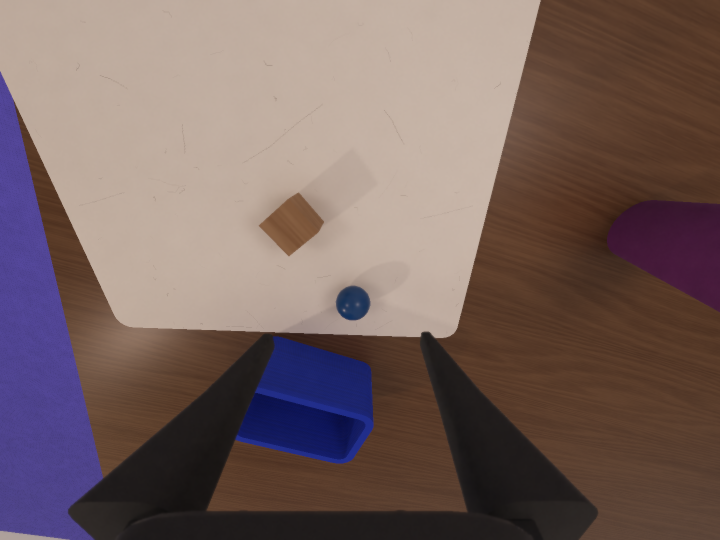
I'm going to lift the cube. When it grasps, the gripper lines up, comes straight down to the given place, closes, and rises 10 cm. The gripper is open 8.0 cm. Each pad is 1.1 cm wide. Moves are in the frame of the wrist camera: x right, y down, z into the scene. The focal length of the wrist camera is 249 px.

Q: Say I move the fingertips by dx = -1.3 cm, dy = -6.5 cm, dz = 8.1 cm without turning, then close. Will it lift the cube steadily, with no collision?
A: No

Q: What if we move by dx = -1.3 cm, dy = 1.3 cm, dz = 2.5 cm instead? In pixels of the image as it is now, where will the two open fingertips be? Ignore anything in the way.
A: (266, 350) and (390, 348)

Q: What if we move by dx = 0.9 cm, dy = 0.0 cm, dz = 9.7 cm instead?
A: (318, 311) and (404, 310)

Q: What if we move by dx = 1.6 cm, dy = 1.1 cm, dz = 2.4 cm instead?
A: (312, 346) and (436, 345)

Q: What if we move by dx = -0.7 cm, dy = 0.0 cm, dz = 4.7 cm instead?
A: (285, 322) and (394, 320)

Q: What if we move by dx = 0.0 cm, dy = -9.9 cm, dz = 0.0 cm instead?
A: (273, 159) and (420, 155)

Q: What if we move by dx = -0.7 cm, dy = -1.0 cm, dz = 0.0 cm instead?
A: (261, 321) and (408, 320)

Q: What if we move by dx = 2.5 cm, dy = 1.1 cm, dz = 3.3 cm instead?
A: (326, 342) and (445, 340)

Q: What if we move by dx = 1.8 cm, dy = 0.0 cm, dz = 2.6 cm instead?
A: (315, 329) and (439, 327)
